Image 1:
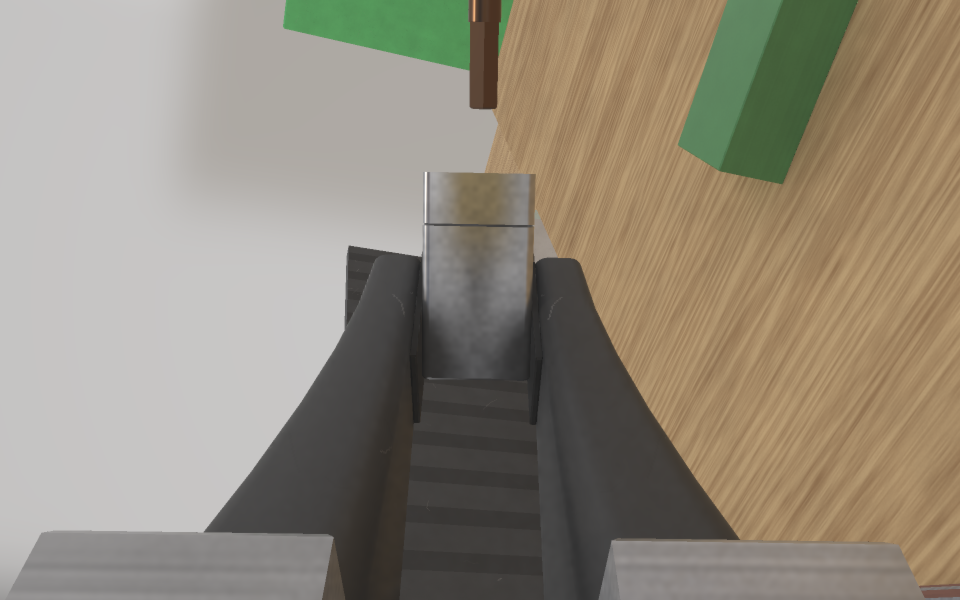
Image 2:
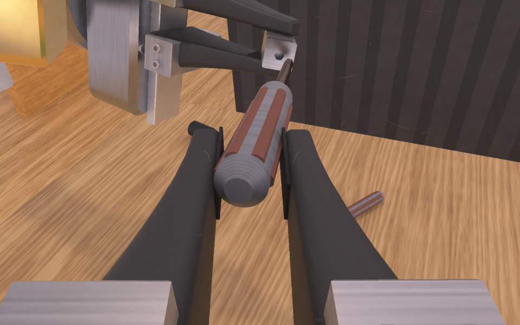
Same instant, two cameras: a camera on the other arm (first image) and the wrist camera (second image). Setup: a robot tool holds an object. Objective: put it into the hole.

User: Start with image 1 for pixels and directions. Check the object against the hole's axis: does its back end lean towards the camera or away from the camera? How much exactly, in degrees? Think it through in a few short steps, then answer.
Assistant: Tip at (483, 108)
10 mm back along its center line: (484, 22)
If it were straight, that would be at (484, 23)
The difference has a component of 2.9 px towards the camera
At about 1.68 px/mm, that's 2.9 / 1.68 = 1.7 mm
Its back end leans asin(1.7 / 10) = 10° that way, so its tip points away from the camera
Final answer: 10° towards

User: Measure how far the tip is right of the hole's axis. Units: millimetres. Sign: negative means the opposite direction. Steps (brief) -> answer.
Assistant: Tip at (483, 108), hole at (479, 172)
Gap along the axis ≈ 7.9 mm
Pushed straight in, it lands at (482, 173)
Its miss has a component of 2.6 px right
Scale that way ≈ 8.12 px/mm
Offset = 2.6 / 8.12 = 0.3 mm
Final answer: 0.3

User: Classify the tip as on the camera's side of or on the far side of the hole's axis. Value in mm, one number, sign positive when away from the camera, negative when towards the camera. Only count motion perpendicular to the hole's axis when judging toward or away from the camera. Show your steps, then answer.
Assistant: Image 1: tip at (483, 108), hole at (479, 172)
Image 2: tip at (288, 62), hole at (279, 55)
Let g be the gap along the axis, d the offset away from image 1's camera, and s the offset to the right in image 1
s ≈ 0.3 mm
In image 1 it looks 7.9 mm out along the axis: 1.0 g = 7.9
In image 2 it looks 3.2 mm across the axis (right is positive): 0.91 d - 0.41 s = 3.2
Solving: g = 7.9 mm, d = 3.7 mm
Final answer: 3.7

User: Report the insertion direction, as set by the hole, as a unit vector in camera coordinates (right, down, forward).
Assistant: [-0.02, 0.99, 0.16]

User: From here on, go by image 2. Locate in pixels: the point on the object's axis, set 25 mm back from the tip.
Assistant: (282, 78)

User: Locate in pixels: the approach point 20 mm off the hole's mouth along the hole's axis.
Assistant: (282, 68)

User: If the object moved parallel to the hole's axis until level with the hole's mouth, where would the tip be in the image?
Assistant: (287, 57)
